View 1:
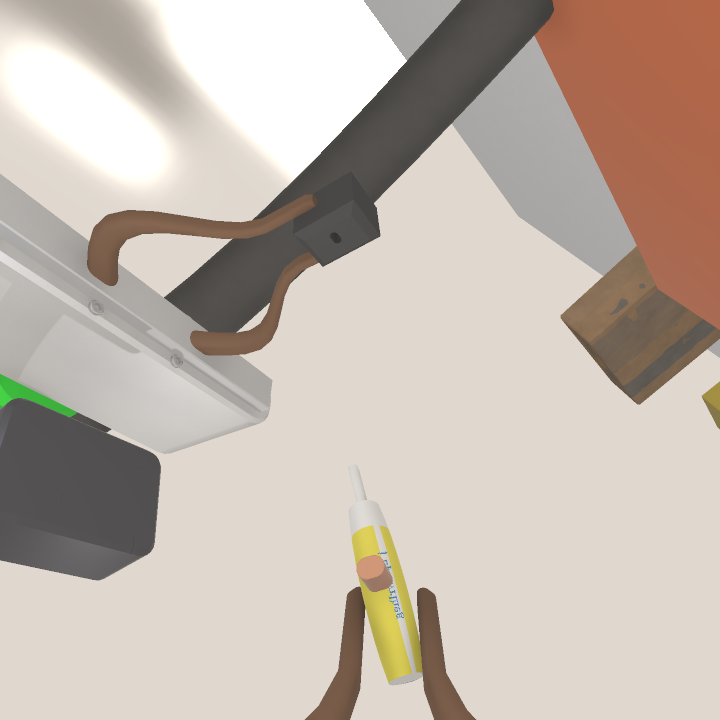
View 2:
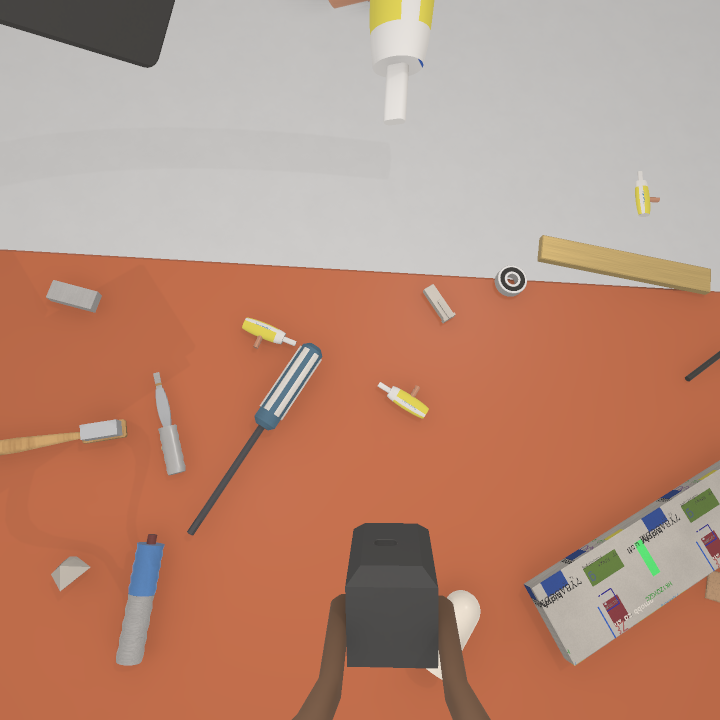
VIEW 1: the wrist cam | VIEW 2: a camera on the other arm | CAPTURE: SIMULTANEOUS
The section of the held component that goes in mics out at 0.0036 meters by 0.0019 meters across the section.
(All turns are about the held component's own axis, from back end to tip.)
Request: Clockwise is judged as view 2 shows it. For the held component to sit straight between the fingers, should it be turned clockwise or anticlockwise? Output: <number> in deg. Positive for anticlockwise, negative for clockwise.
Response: 9.0
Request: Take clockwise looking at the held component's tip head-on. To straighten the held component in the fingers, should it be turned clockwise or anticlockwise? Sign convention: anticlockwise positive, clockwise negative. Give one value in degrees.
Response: 9.0
